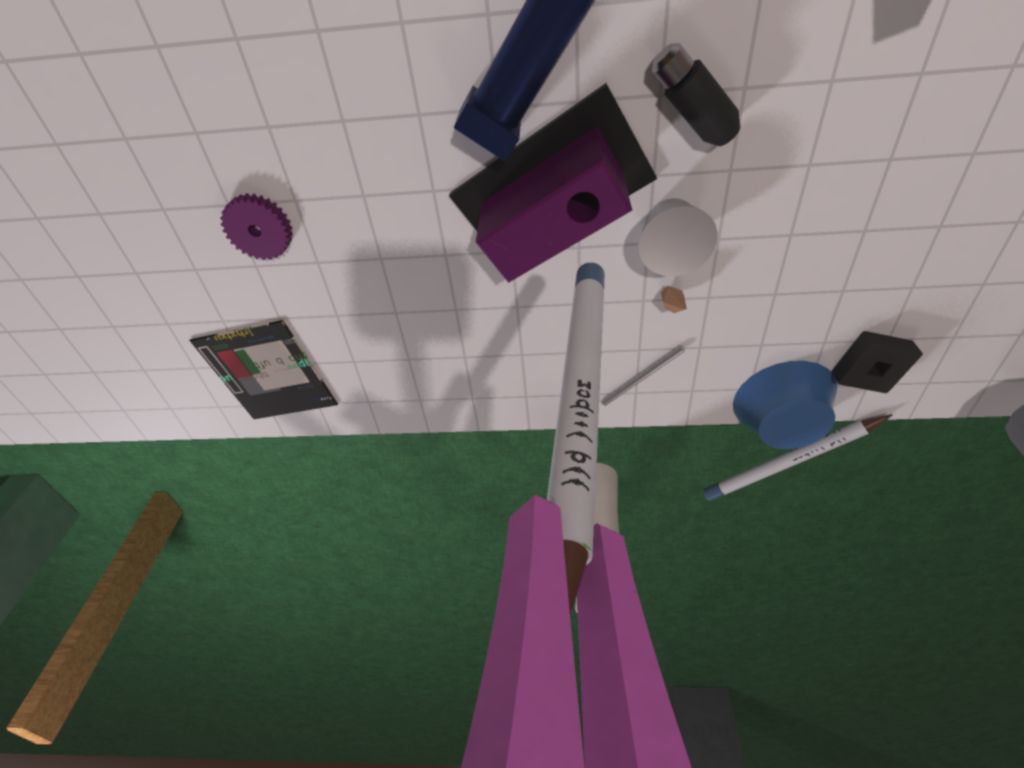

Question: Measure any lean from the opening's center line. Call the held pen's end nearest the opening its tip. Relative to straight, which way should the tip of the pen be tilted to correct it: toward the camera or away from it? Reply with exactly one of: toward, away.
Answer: toward

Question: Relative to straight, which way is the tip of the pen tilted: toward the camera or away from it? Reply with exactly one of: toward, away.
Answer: away

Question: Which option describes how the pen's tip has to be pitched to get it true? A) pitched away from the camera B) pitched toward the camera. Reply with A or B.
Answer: B

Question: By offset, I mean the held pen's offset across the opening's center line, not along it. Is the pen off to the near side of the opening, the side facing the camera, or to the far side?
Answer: far

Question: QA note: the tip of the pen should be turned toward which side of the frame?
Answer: Left

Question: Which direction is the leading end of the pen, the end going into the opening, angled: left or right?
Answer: right
